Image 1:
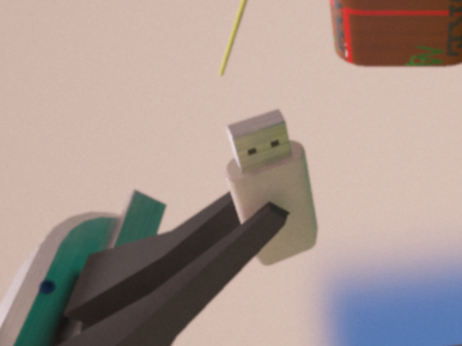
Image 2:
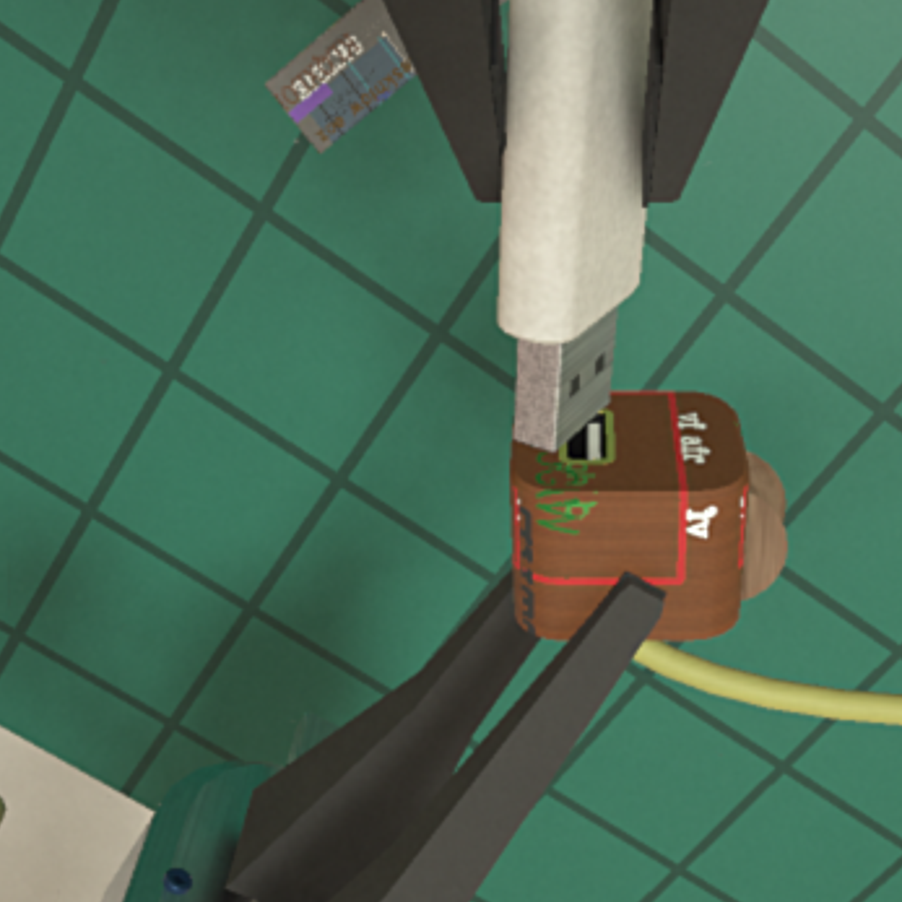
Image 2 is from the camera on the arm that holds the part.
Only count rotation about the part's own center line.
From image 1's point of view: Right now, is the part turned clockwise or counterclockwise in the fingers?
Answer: Counterclockwise
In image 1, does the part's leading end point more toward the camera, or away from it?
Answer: Toward
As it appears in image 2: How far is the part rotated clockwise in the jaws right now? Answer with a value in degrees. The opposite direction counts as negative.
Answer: 27
